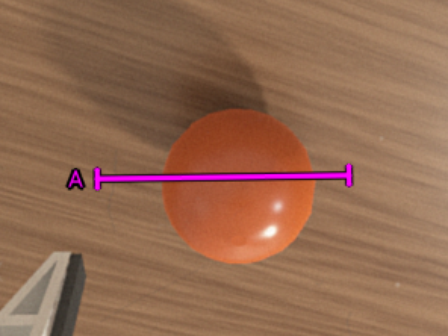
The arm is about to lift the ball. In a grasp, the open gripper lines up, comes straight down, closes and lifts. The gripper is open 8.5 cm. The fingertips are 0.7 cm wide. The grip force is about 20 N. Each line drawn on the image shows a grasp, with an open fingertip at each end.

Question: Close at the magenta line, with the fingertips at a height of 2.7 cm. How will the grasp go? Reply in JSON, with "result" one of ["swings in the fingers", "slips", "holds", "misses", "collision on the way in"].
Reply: {"result": "holds"}
